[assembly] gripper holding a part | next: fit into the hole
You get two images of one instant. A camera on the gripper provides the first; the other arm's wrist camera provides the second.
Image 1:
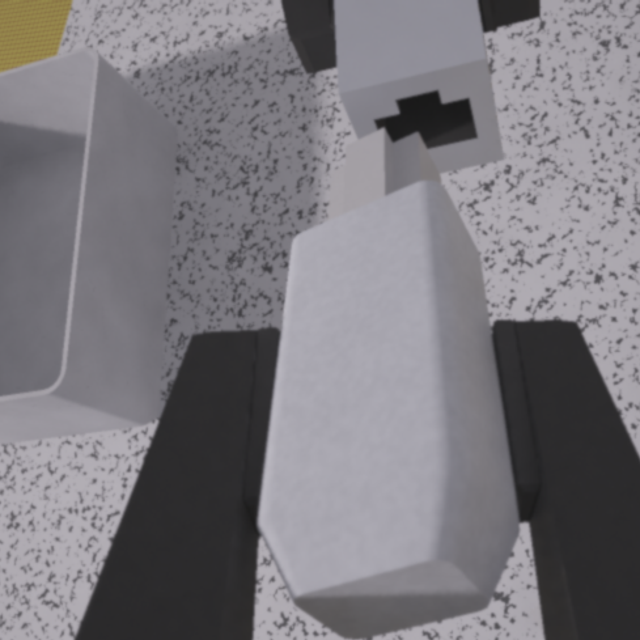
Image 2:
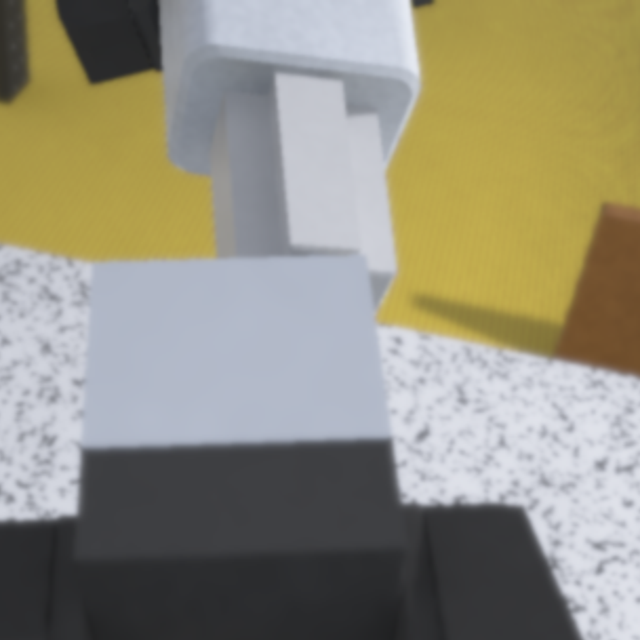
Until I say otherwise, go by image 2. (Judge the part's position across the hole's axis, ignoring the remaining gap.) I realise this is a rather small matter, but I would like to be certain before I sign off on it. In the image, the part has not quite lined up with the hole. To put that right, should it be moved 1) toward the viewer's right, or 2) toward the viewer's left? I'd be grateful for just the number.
2

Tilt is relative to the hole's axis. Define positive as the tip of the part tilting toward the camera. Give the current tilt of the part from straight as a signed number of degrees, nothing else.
-16

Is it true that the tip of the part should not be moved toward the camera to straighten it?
No

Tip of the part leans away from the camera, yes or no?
Yes
